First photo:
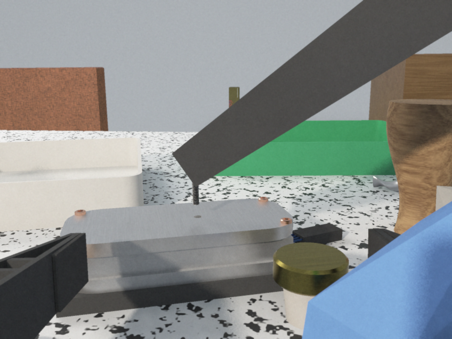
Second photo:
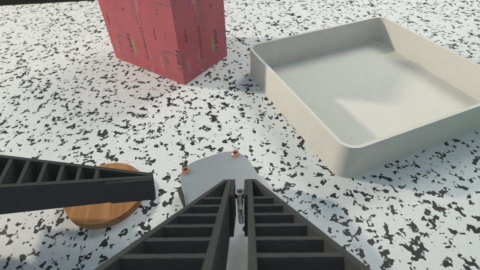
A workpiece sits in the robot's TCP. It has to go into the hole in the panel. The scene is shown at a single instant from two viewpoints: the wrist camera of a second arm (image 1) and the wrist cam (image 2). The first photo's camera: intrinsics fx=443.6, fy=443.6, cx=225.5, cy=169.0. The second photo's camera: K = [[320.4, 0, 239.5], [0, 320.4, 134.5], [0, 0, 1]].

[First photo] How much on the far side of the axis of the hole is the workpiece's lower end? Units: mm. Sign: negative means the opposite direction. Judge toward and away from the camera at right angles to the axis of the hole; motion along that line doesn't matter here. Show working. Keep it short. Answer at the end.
The first photo: leading end at (195, 204), hole at (197, 216)
The second photo: leading end at (241, 222), hole at (245, 228)
Let g be the gap along the axis, d the offset away from the first photo's camera, and s the offset to the right in the first photo
s ≈ -0.6 mm
In the first photo it looks 5.3 mm out along the axis: 0.95 g + 0.32 d = 5.3
In the second photo it looks -2.0 mm across the axis (right is positive): 0.97 d + 0.25 s = -2.0
Solving: g = 6.2 mm, d = -1.9 mm
=> -1.9
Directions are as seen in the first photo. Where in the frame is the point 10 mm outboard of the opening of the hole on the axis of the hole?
(197, 194)
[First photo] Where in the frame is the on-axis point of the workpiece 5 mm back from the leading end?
(195, 193)
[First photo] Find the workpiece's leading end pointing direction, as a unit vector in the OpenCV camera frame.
[0.02, 0.98, 0.22]
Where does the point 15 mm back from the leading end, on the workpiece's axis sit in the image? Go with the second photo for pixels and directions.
(240, 203)
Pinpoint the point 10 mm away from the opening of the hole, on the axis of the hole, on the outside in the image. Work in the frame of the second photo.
(245, 217)
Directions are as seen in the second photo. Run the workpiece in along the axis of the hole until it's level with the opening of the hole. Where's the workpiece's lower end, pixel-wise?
(241, 228)
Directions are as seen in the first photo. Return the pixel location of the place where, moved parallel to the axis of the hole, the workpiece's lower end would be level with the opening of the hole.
(196, 218)
